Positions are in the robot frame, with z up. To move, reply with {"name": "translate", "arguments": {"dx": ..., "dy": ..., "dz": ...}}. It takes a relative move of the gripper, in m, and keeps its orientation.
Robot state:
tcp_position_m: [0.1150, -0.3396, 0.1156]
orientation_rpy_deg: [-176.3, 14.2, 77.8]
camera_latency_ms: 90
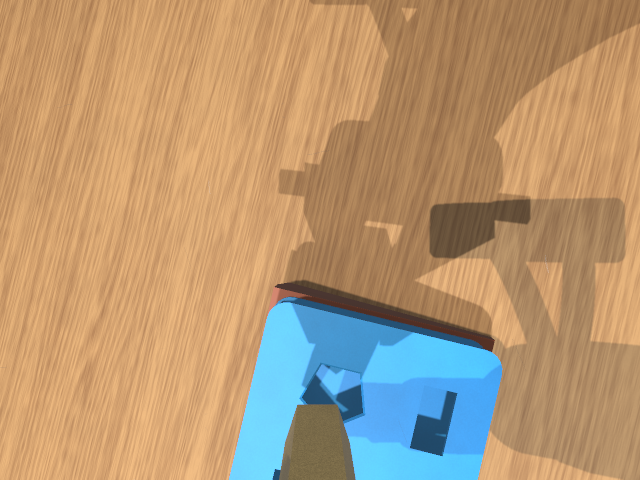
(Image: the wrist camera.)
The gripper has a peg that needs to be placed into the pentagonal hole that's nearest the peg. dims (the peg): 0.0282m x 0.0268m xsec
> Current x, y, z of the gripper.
[0.1150, -0.3396, 0.1156]

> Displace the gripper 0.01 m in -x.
{"name": "translate", "arguments": {"dx": -0.0100, "dy": 0.0000, "dz": 0.0000}}
